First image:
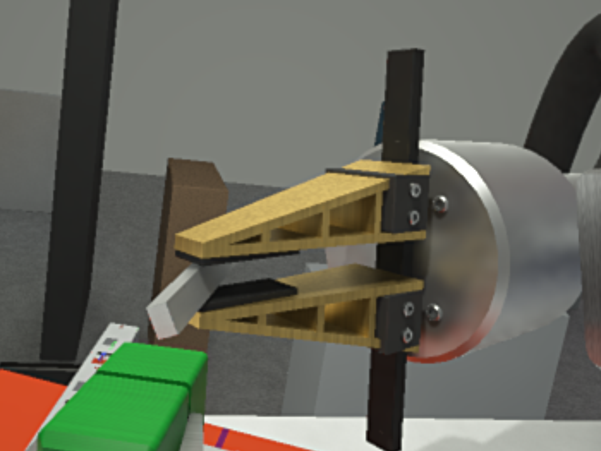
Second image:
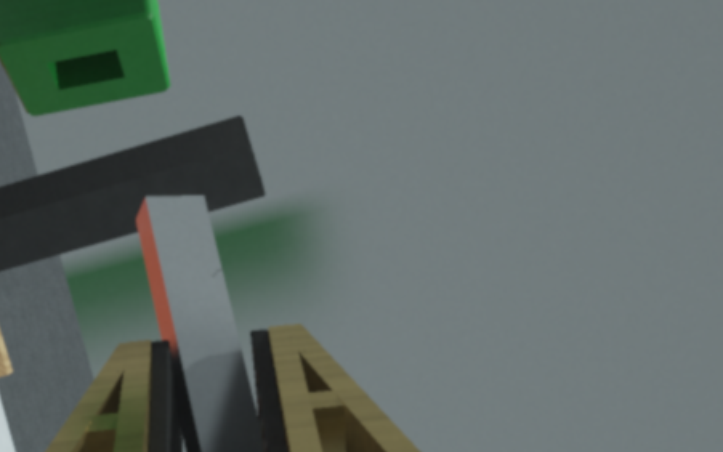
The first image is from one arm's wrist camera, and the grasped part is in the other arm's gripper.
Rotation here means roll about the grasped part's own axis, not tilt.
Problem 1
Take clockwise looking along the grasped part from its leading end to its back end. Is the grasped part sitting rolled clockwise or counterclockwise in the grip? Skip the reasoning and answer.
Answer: Counterclockwise
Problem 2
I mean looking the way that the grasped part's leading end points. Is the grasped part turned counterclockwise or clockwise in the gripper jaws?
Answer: Clockwise
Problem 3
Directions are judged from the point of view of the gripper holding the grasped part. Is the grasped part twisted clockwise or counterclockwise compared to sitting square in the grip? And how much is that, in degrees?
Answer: 21.4° clockwise
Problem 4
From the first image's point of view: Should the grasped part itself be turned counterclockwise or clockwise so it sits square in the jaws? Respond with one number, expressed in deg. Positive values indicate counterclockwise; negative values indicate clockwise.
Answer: -21.4
